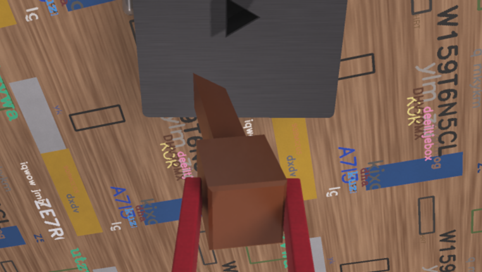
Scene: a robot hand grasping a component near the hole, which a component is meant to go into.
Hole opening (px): (237, 17)
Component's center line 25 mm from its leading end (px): (212, 113)
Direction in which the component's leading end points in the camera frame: [-0.12, -0.51, 0.85]
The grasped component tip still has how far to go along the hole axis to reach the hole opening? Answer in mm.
Can't tell exactly from nearly end-on: roughly 22 to 48 mm. A look from the side would help.
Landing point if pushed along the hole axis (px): (208, 61)
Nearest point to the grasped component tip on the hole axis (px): (236, 40)
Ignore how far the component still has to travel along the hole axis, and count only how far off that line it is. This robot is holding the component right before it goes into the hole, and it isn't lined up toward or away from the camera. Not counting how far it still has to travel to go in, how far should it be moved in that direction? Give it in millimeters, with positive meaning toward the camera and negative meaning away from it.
+22.1 mm
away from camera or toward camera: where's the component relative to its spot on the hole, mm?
away from camera, 22.1 mm
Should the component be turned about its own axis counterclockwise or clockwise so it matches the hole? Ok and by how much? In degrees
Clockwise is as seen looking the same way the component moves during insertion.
0.1 degrees clockwise
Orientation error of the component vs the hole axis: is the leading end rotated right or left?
Left
